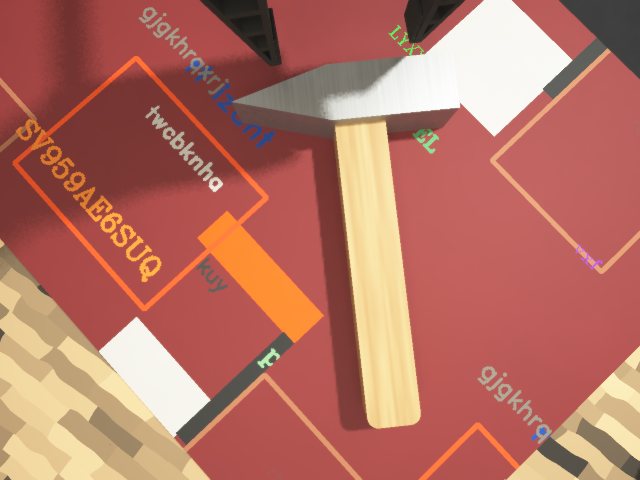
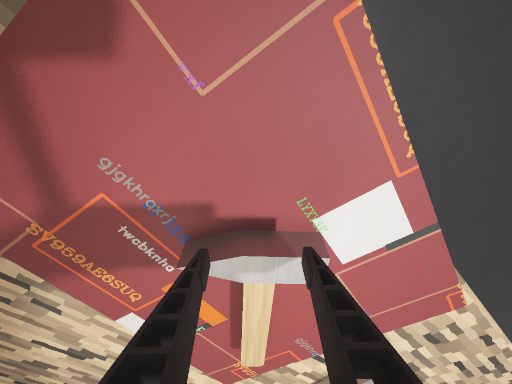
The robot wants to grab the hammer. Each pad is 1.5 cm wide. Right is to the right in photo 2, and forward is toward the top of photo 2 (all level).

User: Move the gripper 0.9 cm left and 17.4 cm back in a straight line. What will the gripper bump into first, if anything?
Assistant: Nothing
